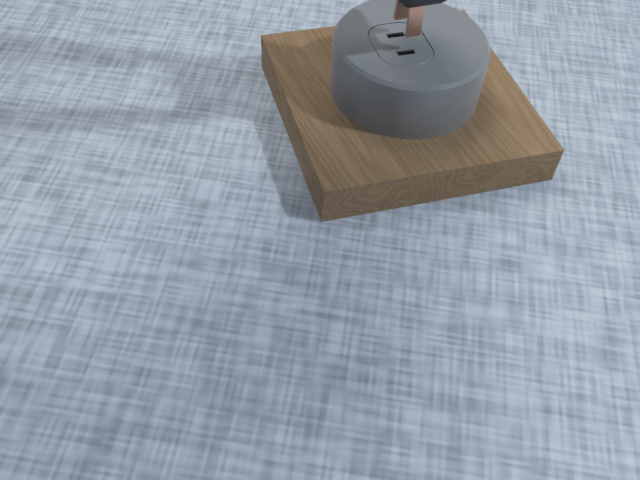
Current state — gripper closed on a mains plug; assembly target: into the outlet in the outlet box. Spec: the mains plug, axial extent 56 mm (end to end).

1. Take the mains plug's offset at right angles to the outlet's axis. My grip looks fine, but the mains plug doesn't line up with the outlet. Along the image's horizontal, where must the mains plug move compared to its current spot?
To the left of it.

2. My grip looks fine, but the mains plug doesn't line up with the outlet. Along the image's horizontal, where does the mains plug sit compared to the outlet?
To the right of it.
